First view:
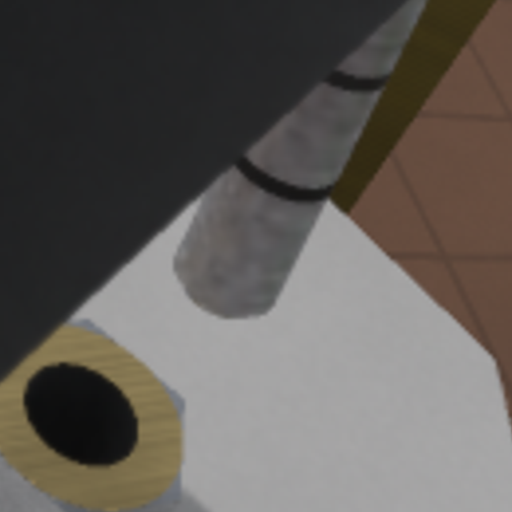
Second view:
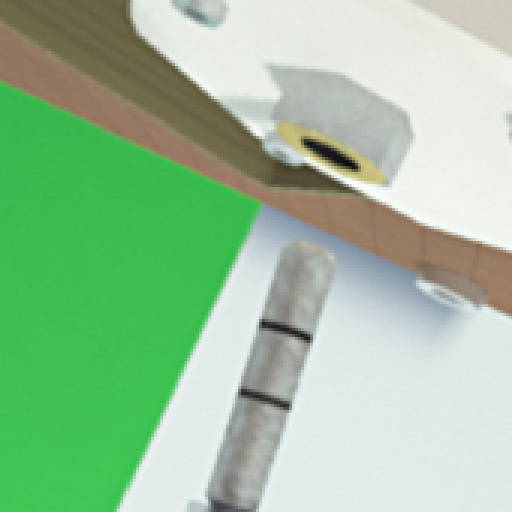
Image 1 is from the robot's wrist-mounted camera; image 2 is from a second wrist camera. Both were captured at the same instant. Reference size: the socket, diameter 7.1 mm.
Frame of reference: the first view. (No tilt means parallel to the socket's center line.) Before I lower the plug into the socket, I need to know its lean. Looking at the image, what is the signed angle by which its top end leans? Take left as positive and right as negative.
7°

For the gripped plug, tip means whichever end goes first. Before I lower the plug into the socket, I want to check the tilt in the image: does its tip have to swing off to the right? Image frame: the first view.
No

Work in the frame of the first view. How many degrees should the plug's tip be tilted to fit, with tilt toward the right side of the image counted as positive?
-7°

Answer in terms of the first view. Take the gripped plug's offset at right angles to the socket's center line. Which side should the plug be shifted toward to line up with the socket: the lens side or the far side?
the lens side

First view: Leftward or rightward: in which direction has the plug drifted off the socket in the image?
Rightward

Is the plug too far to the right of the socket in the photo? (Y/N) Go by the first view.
Y

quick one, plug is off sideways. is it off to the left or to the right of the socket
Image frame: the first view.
to the right

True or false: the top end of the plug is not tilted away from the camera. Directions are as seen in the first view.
False

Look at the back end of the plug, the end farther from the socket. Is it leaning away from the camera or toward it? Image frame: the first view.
Away

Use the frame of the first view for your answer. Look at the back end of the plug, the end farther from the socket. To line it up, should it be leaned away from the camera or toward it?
Toward it
